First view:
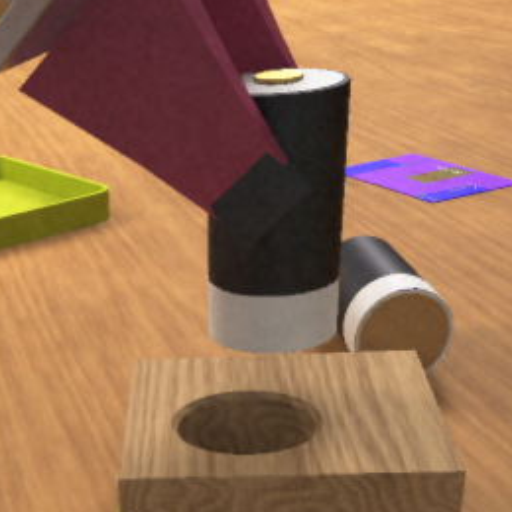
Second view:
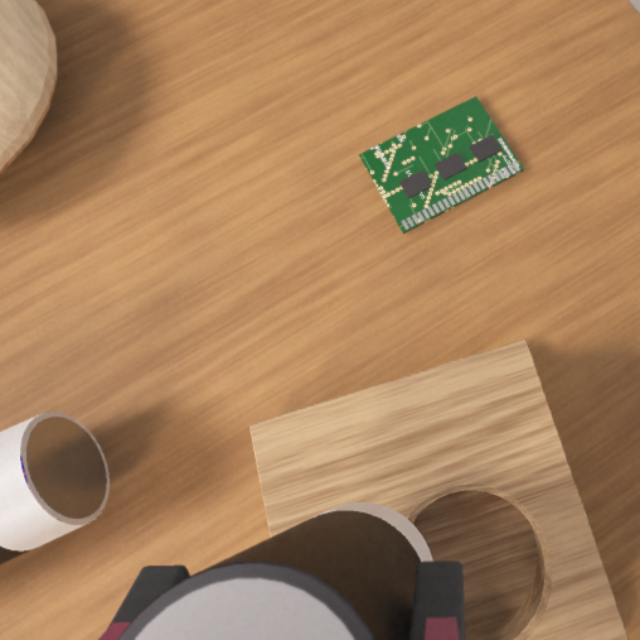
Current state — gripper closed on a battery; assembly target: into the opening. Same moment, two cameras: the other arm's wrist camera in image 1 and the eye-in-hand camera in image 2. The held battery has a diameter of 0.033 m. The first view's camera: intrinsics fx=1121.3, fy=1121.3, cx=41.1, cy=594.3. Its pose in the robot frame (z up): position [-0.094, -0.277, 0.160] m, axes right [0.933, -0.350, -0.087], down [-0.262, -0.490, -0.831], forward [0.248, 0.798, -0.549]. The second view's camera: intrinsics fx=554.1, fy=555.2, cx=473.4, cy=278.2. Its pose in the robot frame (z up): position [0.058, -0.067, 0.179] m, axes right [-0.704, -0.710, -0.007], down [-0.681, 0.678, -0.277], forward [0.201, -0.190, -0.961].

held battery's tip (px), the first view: (271, 331)

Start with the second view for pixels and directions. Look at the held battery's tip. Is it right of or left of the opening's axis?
left

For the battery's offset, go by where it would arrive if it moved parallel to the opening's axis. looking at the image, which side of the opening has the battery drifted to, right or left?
left
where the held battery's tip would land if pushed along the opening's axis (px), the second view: (371, 570)
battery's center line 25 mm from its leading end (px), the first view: (274, 235)

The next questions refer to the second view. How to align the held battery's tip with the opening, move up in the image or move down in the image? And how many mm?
0.1 mm down
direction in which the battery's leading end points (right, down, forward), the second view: [0.01, 0.28, 0.96]
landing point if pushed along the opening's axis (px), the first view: (270, 384)
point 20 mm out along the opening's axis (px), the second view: (469, 593)
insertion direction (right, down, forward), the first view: [0.09, 0.83, 0.55]
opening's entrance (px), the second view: (470, 570)
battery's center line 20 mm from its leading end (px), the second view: (333, 616)
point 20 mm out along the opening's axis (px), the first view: (247, 346)
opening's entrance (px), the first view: (246, 420)
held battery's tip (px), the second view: (357, 586)
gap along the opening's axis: 15.2 mm

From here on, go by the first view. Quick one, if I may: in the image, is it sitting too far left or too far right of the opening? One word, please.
right
